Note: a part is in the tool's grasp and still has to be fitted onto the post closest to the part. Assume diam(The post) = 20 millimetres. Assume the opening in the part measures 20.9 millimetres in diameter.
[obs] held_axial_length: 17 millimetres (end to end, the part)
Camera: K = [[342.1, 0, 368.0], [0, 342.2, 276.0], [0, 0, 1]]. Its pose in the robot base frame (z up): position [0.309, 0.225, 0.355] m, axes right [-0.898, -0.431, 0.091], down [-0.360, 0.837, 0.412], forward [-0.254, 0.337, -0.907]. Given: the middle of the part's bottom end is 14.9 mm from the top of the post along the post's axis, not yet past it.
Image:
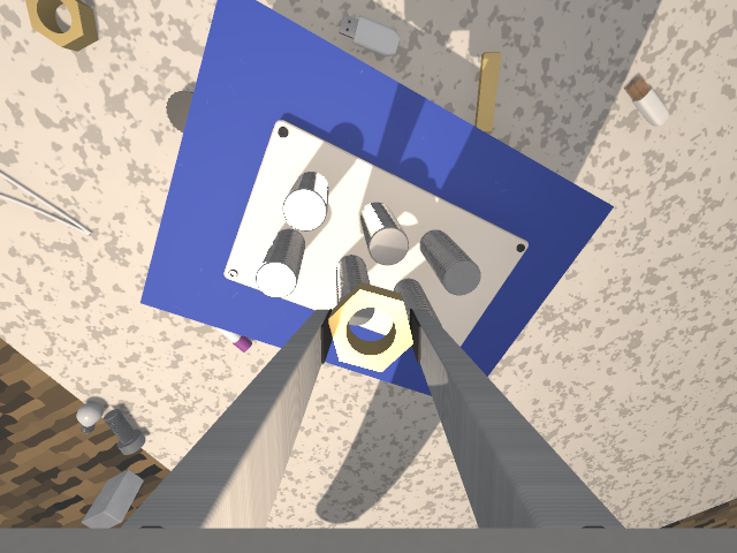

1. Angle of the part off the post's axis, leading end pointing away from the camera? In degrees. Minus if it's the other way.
+15

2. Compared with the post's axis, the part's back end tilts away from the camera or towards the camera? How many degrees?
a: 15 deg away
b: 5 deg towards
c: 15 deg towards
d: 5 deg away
c

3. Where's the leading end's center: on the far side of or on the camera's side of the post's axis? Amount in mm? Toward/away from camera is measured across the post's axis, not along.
2.3 mm to the camera's side

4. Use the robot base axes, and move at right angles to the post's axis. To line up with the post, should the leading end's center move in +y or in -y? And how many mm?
5.4 mm +y

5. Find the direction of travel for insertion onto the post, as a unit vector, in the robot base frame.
[0.00, 0.00, -1.00]
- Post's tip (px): [356, 310]
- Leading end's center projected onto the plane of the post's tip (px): [367, 304]

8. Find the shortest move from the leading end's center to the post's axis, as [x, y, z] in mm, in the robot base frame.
[4.1, 5.4, 0.0]
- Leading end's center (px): [370, 319]
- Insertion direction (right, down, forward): [-0.09, -0.41, 0.91]
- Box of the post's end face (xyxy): [338, 294, 373, 325]
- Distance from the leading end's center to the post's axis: 6.7 mm
